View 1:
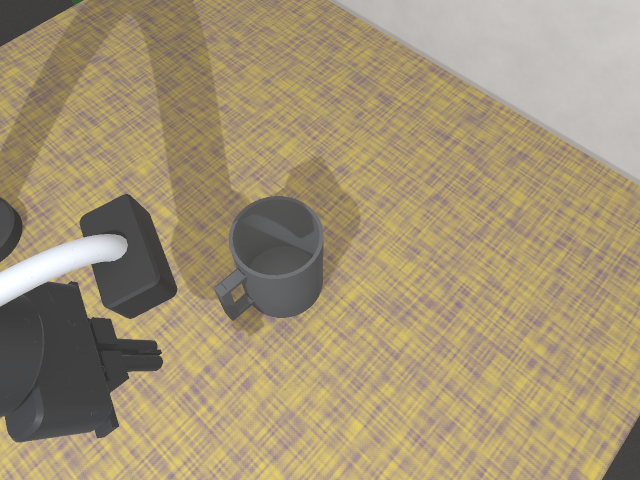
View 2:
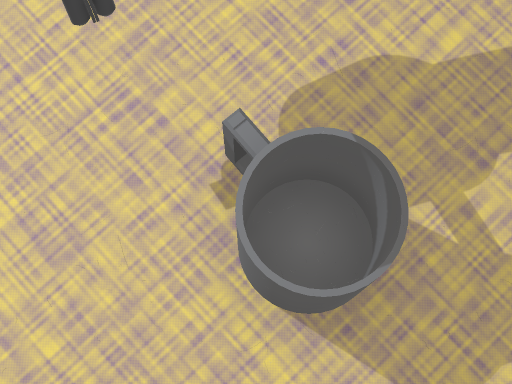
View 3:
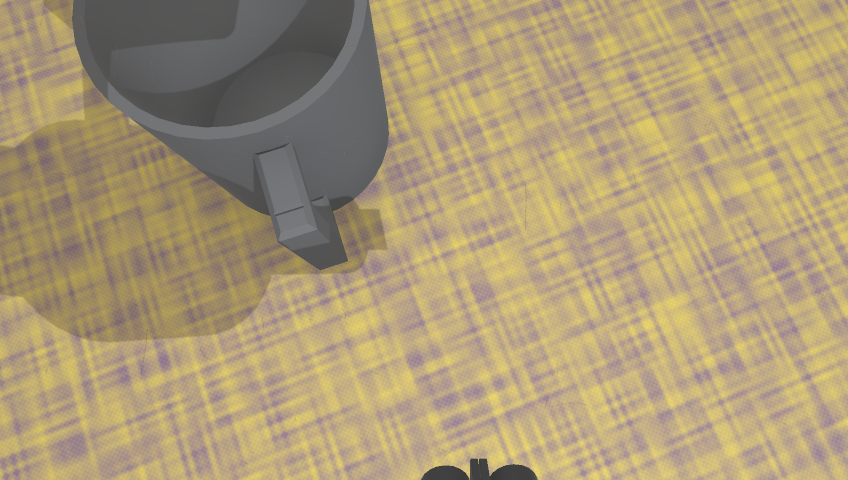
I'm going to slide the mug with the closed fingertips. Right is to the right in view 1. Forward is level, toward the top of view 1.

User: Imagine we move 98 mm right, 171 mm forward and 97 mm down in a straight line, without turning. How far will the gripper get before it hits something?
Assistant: About 85 mm
